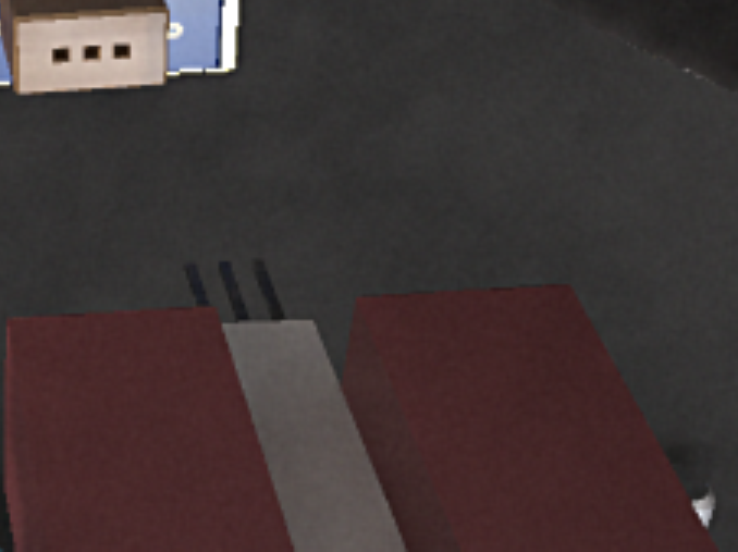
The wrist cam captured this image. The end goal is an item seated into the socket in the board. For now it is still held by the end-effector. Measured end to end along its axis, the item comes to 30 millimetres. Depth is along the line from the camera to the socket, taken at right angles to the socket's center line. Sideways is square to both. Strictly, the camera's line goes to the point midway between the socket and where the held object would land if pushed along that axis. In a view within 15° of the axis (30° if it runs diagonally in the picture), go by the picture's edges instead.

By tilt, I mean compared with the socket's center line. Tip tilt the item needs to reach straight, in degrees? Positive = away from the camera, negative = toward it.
-2°
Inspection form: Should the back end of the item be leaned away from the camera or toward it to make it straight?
The back end should be leaned 2° away from the camera.
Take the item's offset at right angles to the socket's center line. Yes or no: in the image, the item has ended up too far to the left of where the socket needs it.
No
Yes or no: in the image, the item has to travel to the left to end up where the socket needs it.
Yes
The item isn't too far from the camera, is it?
Yes, it is.
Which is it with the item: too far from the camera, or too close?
Too far from the camera, 8.7 mm.
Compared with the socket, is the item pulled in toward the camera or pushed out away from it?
Pushed out
